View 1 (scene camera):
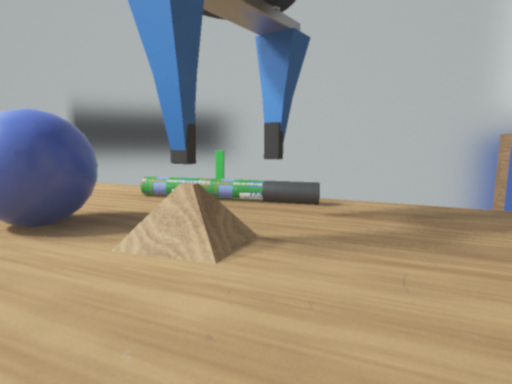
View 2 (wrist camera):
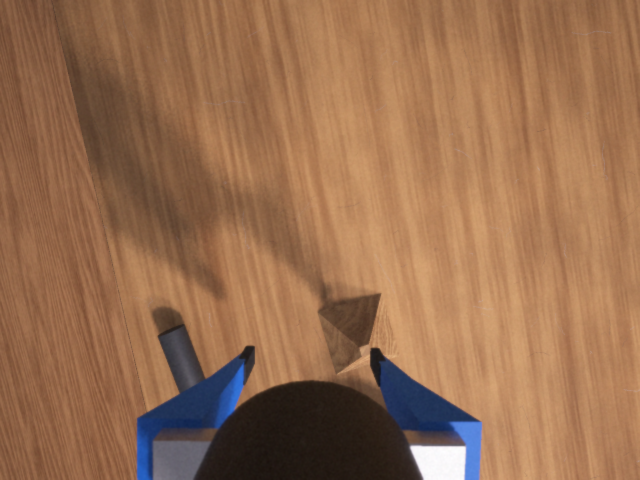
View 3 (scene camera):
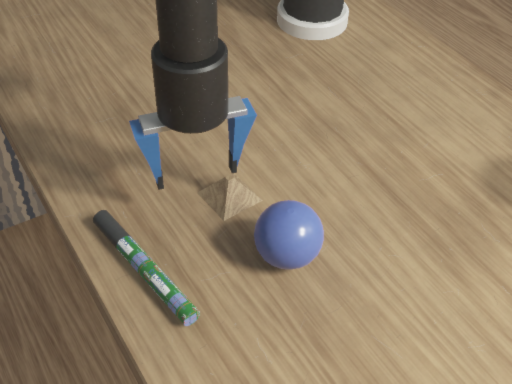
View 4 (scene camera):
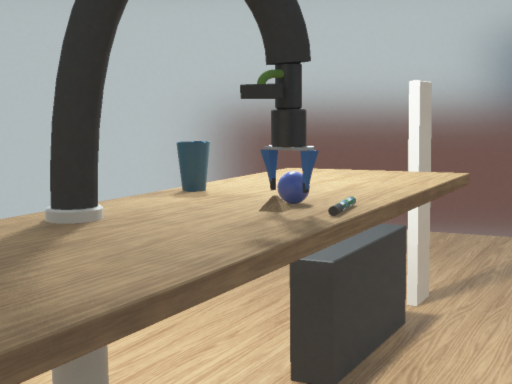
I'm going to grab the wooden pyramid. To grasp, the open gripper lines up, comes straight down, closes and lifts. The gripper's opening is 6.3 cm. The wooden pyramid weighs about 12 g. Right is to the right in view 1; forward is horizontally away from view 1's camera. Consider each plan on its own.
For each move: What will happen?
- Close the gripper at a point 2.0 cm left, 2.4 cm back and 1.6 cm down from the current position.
It slips out of the fingers as they lift.
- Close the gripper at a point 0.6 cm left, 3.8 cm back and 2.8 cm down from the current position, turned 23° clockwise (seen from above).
It slips out of the fingers as they lift.
